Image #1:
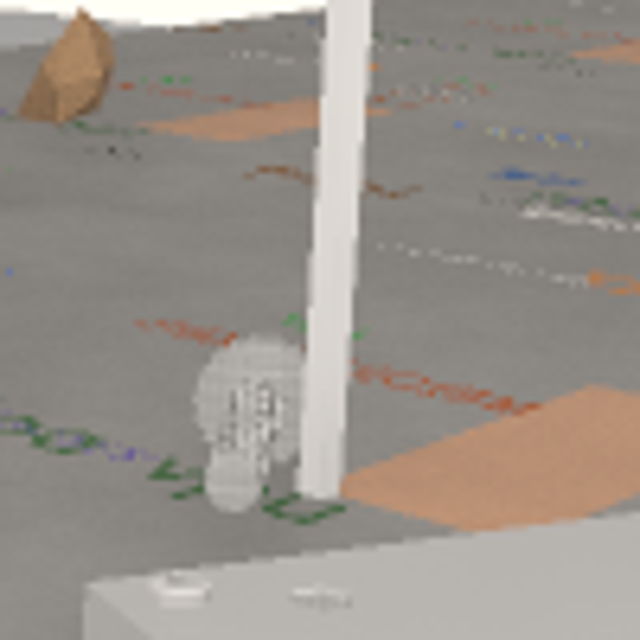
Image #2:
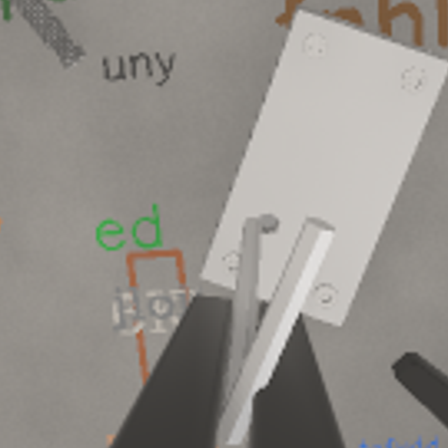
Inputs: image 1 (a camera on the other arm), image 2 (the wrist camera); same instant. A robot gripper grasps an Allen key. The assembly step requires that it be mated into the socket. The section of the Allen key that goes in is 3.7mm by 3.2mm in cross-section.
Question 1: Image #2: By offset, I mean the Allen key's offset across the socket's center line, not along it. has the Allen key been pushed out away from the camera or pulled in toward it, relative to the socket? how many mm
pulled in toward the camera, 2.1 mm
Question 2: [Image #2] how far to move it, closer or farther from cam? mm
farther, 2.1 mm
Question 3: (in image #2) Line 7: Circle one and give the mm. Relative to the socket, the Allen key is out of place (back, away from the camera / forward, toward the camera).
Forward, toward the camera, 2.1 mm
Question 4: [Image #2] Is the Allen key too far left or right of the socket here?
left
